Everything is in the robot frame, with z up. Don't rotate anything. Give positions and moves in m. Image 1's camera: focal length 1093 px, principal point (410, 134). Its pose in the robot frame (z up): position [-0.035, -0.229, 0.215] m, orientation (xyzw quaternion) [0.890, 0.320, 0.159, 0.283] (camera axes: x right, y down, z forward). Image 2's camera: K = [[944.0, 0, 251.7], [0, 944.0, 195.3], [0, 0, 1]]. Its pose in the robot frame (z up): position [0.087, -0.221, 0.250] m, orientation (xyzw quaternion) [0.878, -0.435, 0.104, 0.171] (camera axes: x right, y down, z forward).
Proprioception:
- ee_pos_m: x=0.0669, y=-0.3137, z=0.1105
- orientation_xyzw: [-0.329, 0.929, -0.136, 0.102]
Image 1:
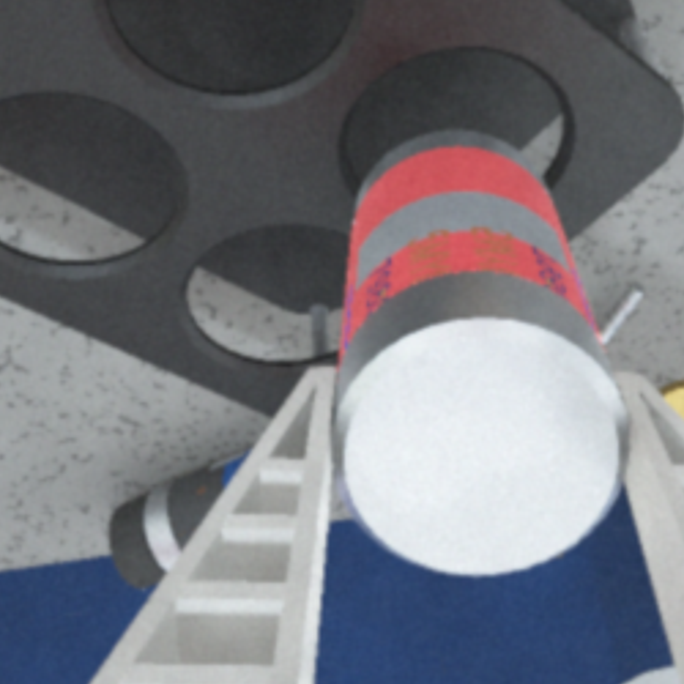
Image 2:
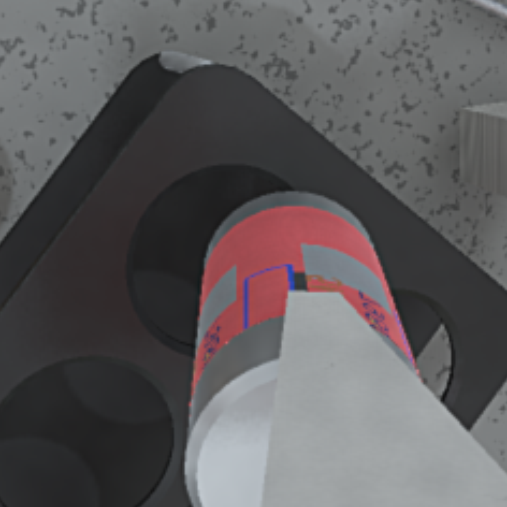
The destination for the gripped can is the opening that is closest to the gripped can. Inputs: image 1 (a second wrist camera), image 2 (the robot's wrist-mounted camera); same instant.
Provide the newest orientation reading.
[-0.329, 0.929, -0.136, 0.102]
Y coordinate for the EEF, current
-0.3137 m
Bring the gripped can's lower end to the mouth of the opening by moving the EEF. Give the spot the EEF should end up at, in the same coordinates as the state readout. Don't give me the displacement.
x=0.0588, y=-0.3023, z=0.1035
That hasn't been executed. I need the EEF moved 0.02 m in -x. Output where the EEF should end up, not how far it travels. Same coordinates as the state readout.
x=0.0469, y=-0.3137, z=0.1105
